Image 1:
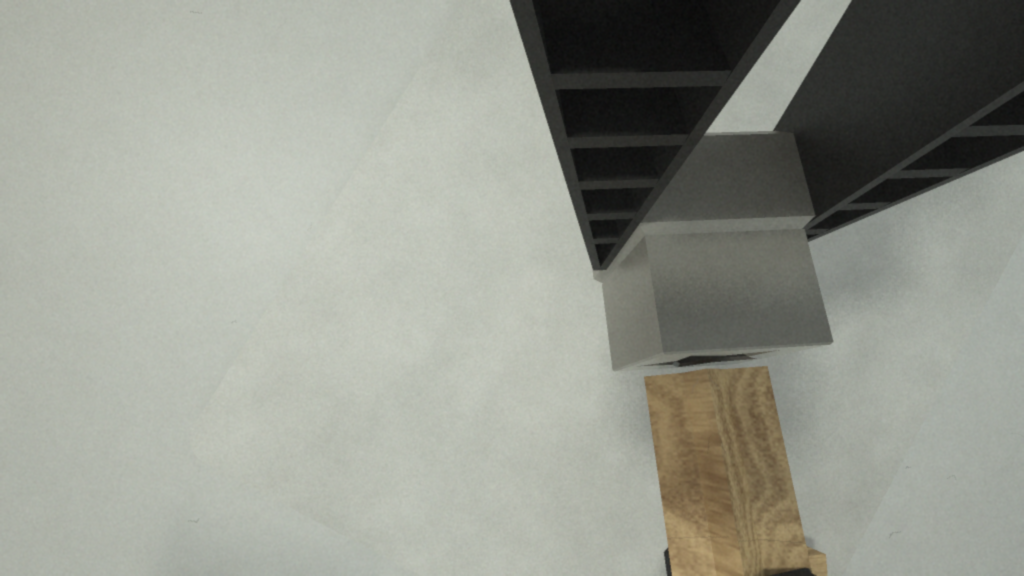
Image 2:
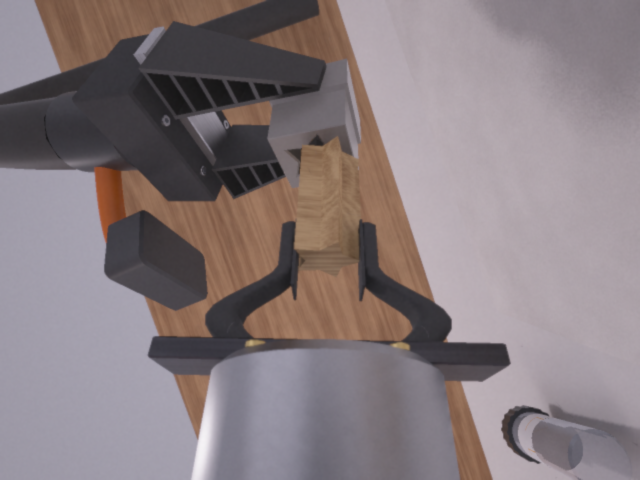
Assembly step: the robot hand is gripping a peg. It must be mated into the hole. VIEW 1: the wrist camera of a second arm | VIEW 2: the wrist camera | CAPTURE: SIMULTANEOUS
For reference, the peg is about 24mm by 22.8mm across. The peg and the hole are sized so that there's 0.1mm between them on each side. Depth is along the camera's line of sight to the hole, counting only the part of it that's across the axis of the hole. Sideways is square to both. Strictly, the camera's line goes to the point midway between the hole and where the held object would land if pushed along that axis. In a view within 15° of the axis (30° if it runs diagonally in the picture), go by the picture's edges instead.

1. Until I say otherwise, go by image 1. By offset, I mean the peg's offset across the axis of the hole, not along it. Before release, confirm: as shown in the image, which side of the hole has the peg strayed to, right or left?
Left
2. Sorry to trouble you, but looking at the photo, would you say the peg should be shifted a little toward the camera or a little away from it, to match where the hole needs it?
toward
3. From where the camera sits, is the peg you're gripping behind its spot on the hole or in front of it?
Behind
